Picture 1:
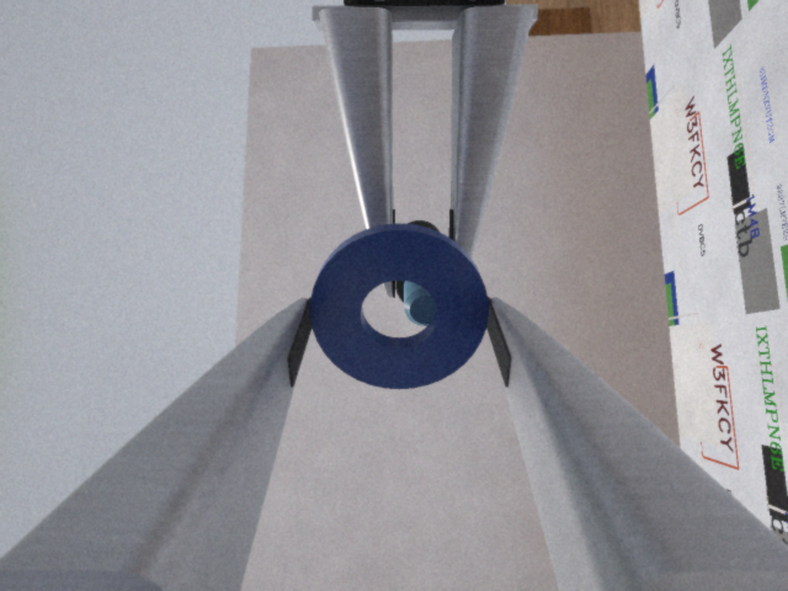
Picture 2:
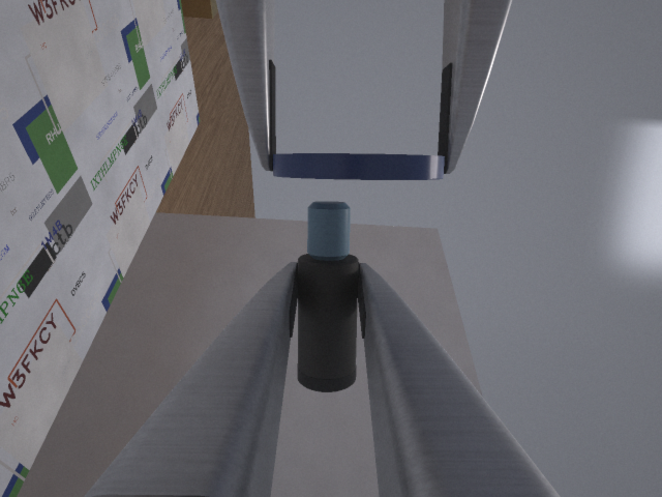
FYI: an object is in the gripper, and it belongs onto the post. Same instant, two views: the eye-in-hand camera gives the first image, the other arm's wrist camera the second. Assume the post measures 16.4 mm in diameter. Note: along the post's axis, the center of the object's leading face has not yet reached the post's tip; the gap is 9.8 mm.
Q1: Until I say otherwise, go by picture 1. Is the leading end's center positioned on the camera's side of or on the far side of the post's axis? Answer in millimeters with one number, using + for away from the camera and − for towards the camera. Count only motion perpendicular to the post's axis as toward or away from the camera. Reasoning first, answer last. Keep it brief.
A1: Picture 1: leading end at [399, 305], post at [426, 309]
Picture 2: leading end at [357, 177], post at [329, 202]
Let g be the gap along the axis, d the offset away from picture 1's camera, and s the offset to the right in picture 1
s ≈ -9.7 mm
In picture 1 it looks -2.5 mm out along the axis: 0.48 g + 0.88 d + 0.05 s = -2.5
In picture 2 it looks 9.3 mm out along the axis: 1.0 g + 0.07 d = 9.3
Solving: g = 9.8 mm, d = -7.7 mm
Answer: -7.7
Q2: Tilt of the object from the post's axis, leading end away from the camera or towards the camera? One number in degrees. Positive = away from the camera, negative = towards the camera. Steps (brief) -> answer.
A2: If it were straight, the object would be seen about 28° from end-on
It's seen about 27° from end-on
Its tail end leans 28 - 27 = 1° towards the camera, so its leading end points away from the camera
Answer: +1
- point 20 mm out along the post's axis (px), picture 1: [429, 338]
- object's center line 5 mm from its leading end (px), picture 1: [399, 312]
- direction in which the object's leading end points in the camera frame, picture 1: [0.00, -0.41, 0.91]
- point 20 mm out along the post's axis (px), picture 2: [329, 148]
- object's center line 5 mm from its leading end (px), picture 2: [357, 162]
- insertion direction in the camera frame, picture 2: [-0.02, 0.99, 0.15]
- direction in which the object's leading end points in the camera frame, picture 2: [-0.01, 0.99, 0.17]
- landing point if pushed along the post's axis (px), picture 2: [356, 204]
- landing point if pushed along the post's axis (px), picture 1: [399, 293]
